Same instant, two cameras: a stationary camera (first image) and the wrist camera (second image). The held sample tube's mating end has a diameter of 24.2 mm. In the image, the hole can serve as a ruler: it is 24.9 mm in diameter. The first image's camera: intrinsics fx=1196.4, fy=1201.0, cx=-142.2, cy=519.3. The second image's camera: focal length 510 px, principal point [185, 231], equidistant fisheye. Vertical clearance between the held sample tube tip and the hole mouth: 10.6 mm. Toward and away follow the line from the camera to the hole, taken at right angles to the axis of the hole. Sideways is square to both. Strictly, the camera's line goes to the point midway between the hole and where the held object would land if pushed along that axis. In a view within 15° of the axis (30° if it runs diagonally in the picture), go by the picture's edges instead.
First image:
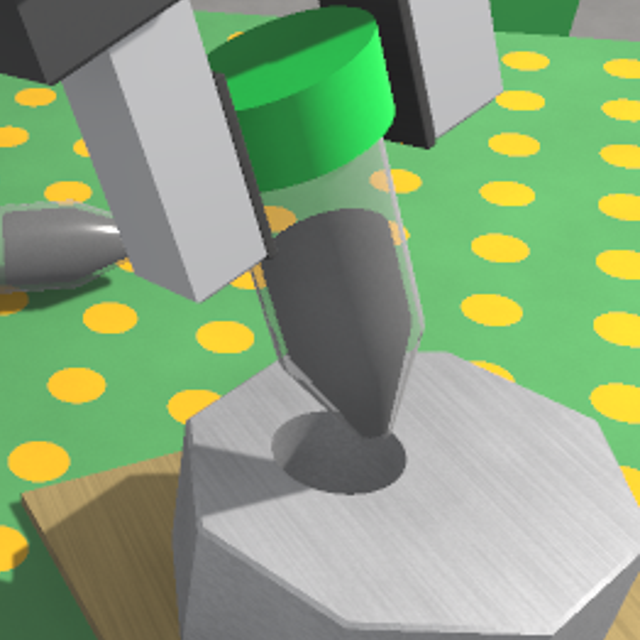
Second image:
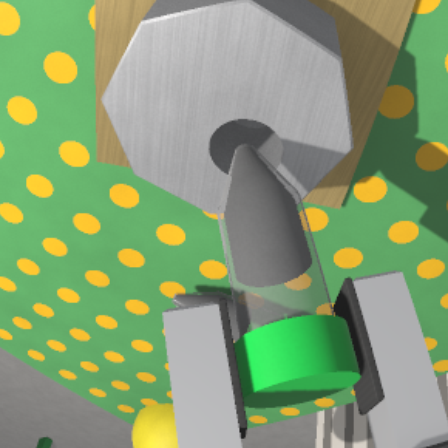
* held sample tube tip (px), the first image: [374, 432]
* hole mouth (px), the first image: [337, 451]
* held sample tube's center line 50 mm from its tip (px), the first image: [311, 199]
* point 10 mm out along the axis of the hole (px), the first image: [347, 411]
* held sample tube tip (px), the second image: [244, 150]
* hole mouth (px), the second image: [245, 150]
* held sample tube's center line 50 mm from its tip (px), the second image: [281, 298]
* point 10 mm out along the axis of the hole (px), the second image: [243, 169]
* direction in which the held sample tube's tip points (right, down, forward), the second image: [-0.12, -0.84, 0.53]
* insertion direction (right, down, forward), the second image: [0.18, -0.70, 0.69]
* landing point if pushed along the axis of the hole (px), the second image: [247, 131]
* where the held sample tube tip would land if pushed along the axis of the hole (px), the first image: [363, 474]
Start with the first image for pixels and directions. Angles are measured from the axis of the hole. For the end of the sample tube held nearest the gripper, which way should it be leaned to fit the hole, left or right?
right
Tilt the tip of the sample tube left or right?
Left
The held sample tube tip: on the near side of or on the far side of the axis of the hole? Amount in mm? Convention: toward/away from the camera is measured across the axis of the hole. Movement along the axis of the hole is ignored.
near side, 5.4 mm
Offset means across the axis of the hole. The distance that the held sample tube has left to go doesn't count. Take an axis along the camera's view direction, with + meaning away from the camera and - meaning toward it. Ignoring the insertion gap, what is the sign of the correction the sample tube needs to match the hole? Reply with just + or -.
+
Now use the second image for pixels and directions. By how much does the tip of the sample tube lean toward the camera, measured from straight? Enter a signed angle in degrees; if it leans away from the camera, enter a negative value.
11.9°
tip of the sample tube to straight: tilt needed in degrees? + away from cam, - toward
+11.9°
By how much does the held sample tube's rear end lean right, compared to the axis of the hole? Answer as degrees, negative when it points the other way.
18.0
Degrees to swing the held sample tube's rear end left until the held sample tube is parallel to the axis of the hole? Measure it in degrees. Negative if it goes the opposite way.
18.0
